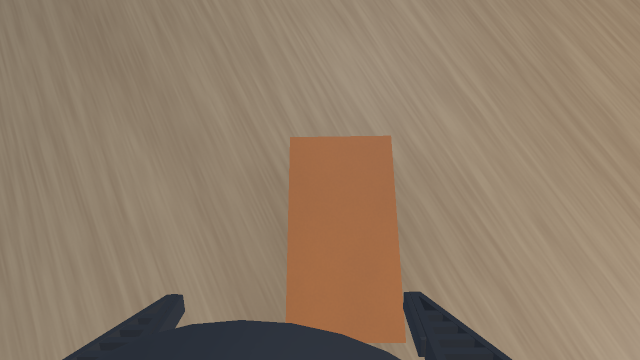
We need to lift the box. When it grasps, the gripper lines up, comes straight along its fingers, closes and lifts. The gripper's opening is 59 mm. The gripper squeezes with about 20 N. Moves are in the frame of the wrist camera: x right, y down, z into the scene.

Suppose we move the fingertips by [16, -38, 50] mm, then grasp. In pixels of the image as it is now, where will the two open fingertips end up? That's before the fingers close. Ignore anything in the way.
[268, 167] and [415, 165]

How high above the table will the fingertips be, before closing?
20 mm

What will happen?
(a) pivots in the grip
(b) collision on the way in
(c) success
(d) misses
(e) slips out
c
